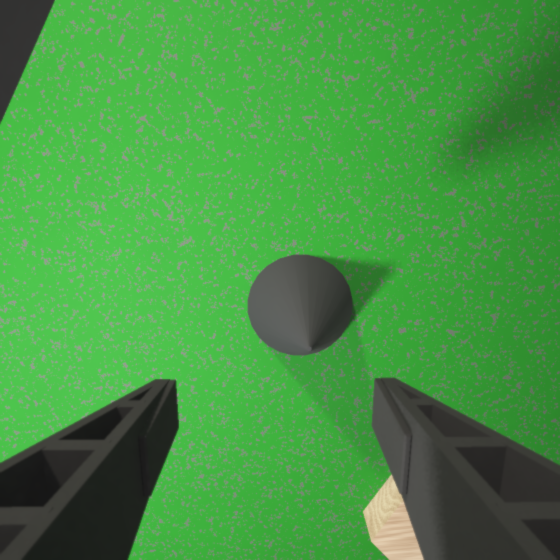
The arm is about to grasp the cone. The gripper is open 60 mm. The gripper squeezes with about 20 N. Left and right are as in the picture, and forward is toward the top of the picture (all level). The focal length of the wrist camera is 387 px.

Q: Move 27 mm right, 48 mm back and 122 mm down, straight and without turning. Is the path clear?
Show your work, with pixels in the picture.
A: Path of the gripper's tip: [275, 402] to [317, 368]
Height above the table: 173 mm to 50 mm
Nothing is in the way.
Answer: Yes.

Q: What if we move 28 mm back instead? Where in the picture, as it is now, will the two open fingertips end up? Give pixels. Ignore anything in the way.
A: [183, 482] and [367, 480]

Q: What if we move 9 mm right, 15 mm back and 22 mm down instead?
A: [219, 407] and [380, 406]
